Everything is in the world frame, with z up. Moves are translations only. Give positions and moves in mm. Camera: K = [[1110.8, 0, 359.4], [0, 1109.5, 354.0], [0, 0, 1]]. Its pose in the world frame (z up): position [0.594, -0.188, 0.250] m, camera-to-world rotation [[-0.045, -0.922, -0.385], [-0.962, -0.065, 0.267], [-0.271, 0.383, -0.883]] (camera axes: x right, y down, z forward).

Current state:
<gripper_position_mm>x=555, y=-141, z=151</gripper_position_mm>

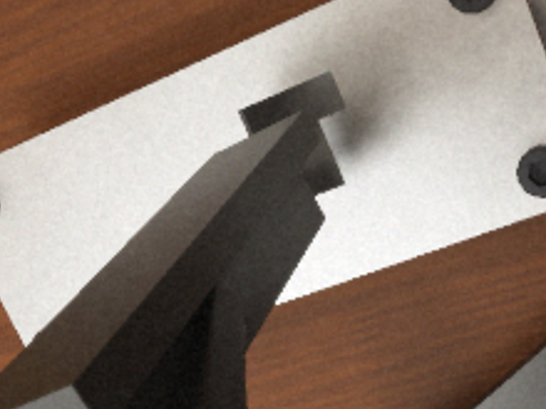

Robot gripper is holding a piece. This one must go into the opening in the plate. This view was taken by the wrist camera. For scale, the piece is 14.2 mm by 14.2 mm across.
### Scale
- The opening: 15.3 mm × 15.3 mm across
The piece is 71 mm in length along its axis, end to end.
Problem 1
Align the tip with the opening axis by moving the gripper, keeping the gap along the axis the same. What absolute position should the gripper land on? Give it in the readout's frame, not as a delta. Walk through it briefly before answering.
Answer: Now at x=555, y=-141, z=151
Move by x=2, y=1, z=0
x: 555 + 2 = 557
y: -141 + 1 = -140
z: 151 + 0 = 151
So: x=557, y=-140, z=151
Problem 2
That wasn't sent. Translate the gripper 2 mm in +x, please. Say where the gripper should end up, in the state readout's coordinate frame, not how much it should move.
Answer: x=557, y=-141, z=151
